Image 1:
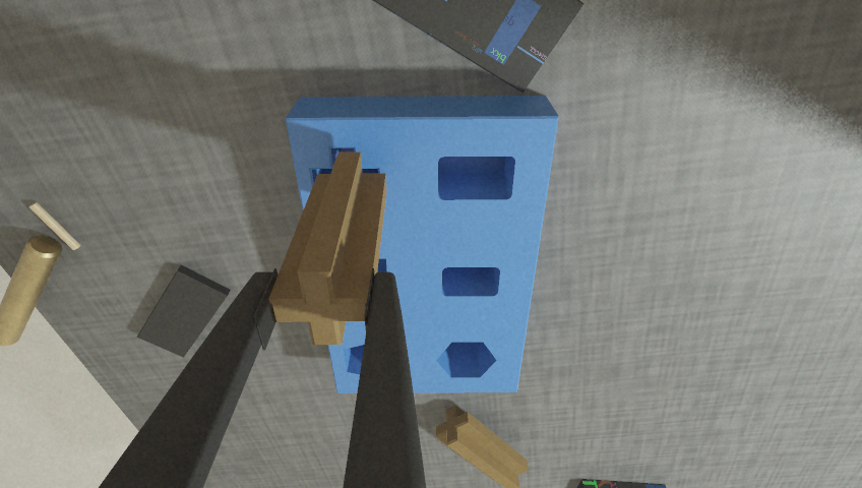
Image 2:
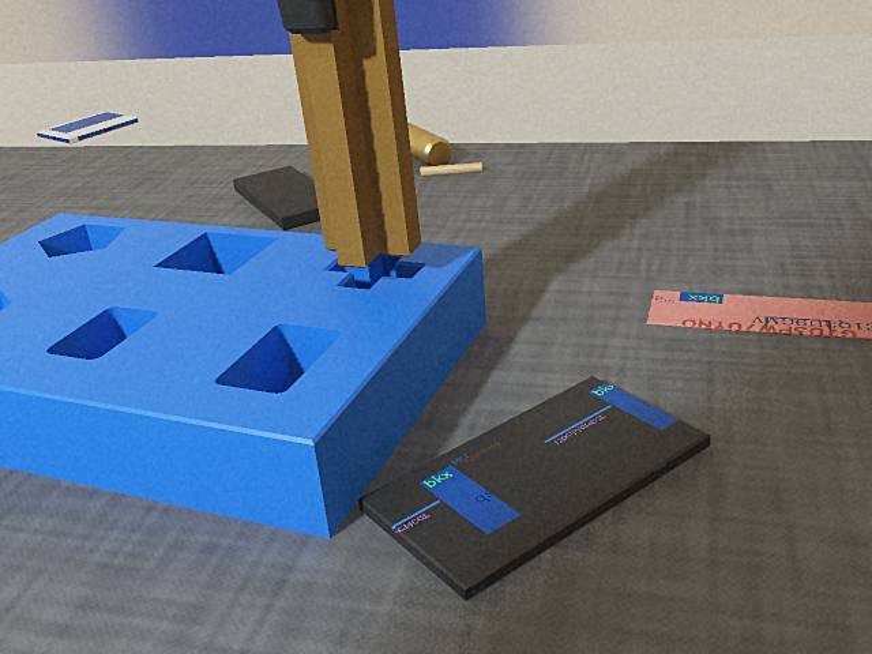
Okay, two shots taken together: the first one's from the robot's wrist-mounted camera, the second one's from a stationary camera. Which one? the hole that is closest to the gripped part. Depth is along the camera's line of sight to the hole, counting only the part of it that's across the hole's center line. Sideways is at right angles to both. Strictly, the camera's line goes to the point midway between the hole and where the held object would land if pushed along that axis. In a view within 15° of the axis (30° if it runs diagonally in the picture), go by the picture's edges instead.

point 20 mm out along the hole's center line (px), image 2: [366, 208]
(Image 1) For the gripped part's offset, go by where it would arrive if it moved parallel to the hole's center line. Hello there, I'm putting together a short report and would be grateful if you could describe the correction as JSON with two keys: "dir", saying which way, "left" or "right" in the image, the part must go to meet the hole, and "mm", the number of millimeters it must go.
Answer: {"dir": "left", "mm": 3}
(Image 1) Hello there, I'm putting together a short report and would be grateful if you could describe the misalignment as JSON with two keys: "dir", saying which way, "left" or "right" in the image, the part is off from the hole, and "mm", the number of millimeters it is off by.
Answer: {"dir": "right", "mm": 3}
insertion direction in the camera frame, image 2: [0.09, 0.89, 0.46]
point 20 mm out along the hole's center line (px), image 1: [338, 201]
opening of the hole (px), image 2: [374, 266]
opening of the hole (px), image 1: [345, 179]
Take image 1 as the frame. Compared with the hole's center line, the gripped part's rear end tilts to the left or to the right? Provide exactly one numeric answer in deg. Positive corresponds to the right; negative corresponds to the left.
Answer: 1
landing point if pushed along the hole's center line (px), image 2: [376, 273]
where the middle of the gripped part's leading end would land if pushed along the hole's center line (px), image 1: [355, 173]
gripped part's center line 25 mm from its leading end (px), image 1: [345, 212]
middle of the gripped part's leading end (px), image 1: [353, 181]
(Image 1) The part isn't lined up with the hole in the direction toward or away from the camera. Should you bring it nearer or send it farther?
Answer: Farther
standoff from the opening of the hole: 8 mm
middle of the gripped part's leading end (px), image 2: [373, 249]
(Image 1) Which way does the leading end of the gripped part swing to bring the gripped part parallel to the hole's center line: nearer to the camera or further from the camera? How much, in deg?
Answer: 0°
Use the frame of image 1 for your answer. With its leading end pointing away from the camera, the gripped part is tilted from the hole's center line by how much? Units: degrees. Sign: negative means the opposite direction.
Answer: 0
